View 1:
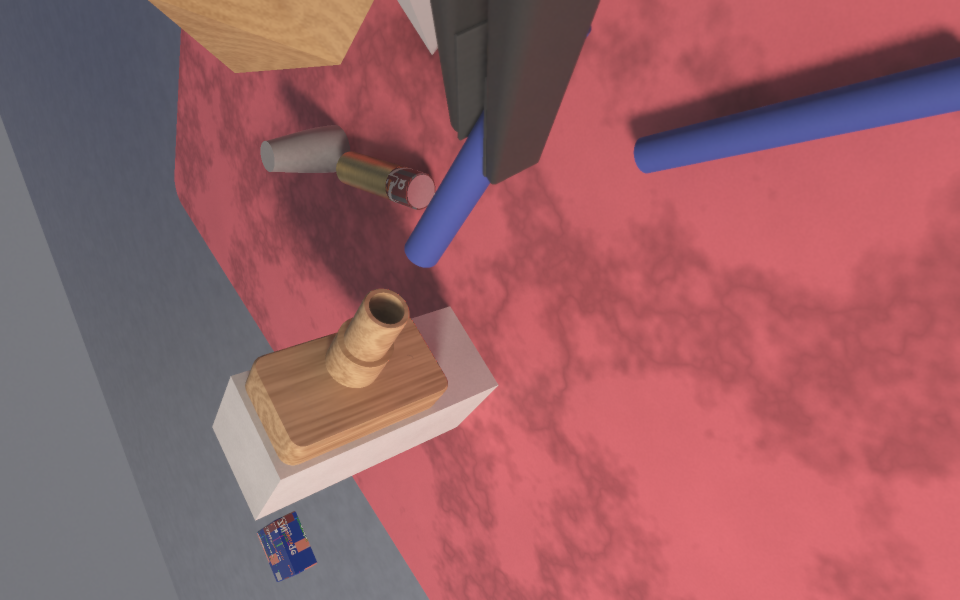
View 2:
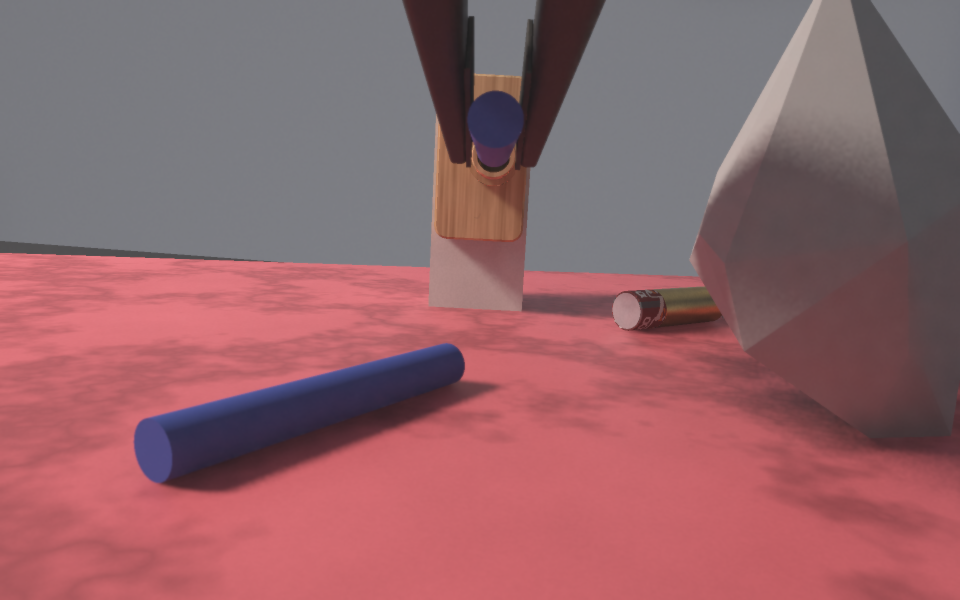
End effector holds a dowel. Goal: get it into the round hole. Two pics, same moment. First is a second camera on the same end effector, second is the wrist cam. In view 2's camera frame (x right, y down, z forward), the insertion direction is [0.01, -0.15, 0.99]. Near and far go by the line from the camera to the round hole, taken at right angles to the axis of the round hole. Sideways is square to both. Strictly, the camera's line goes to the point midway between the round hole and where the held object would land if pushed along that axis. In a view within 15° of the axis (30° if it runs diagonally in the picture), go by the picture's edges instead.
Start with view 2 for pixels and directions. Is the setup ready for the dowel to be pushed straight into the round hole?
Yes. It's lined up and straight, so guide it straight in.
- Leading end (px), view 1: [421, 252]
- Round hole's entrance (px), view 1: [386, 308]
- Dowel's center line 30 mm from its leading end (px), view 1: [469, 176]
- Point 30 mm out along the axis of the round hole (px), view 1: [424, 247]
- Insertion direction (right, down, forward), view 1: [-0.44, 0.54, 0.72]
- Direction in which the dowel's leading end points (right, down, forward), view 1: [-0.44, 0.54, 0.72]
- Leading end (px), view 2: [494, 149]
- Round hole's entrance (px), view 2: [493, 155]
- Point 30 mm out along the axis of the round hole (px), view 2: [494, 148]
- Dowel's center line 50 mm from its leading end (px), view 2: [494, 132]
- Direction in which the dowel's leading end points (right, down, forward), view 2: [0.01, -0.15, 0.99]
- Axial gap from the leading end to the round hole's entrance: 27.8 mm
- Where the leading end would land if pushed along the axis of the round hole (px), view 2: [493, 155]
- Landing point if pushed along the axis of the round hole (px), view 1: [387, 308]
